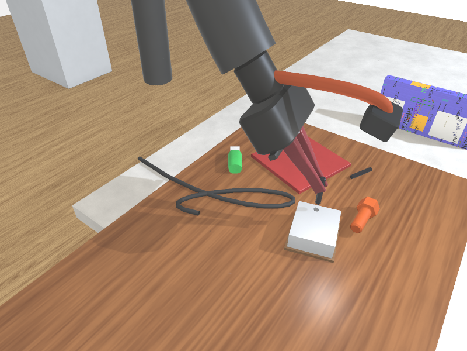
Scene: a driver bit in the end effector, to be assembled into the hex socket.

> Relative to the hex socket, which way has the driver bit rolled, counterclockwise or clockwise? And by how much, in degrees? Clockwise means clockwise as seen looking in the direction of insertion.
Can't tell exactly from this view: probably between 28 degrees clockwise and 34 degrees counterclockwise. I'd look again from closer, or from another side.

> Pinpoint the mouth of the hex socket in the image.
(316, 209)

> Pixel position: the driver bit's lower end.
(317, 203)

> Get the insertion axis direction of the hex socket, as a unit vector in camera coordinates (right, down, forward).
[0.00, 0.77, 0.64]

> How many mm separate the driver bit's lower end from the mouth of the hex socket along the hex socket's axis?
11 mm

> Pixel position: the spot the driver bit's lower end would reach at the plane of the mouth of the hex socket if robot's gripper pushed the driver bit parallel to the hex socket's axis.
(316, 209)
